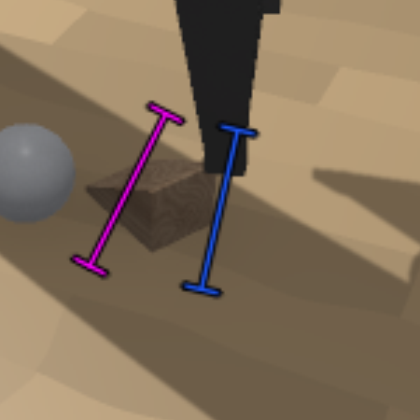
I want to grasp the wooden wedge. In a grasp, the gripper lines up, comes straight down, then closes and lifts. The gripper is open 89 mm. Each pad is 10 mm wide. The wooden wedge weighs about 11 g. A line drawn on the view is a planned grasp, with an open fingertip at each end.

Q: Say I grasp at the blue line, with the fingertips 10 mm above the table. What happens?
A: A finger catches its edge, and pushes it aside.
